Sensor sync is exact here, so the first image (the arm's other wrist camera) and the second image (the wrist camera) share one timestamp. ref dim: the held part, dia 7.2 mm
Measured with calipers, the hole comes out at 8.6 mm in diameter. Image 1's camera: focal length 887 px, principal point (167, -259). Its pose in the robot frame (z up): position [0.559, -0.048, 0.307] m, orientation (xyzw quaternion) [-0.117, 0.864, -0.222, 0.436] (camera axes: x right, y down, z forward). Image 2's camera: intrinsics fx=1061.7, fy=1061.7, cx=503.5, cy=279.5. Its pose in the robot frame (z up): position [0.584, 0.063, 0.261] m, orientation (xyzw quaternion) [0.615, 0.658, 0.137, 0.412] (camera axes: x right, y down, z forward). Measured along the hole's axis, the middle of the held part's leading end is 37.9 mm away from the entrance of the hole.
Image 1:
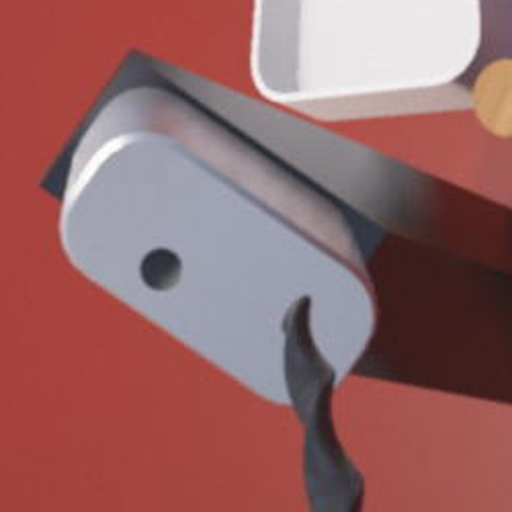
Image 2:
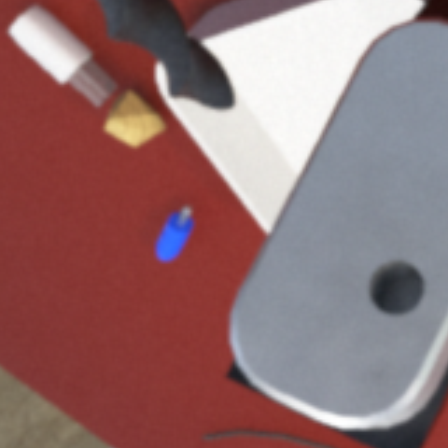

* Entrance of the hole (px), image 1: (161, 269)
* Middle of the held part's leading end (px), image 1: (296, 315)
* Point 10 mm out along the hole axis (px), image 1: (160, 301)
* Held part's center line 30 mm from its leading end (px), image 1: (332, 475)
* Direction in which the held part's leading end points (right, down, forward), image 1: [0.00, 0.00, 1.00]
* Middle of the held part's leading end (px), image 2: (209, 94)
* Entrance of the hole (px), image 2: (396, 287)
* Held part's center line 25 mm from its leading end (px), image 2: (135, 13)
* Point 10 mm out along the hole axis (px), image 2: (388, 278)
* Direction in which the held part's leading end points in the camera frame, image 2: [0.01, 0.14, 0.99]
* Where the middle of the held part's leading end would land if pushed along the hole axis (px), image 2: (278, 171)
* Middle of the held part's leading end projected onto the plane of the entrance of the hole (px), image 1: (268, 190)
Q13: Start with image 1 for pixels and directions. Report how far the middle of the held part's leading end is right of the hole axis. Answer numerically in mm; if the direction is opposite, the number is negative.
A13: 22.6
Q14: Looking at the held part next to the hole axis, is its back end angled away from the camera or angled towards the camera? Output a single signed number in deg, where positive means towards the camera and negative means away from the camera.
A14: 0
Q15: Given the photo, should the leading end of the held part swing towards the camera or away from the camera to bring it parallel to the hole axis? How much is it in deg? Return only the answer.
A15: 0 degrees
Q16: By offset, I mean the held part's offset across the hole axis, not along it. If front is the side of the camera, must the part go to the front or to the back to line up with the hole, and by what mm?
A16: To the back, 13.4 mm.
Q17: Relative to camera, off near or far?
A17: Near
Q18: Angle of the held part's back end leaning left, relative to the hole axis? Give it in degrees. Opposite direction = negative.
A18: 0
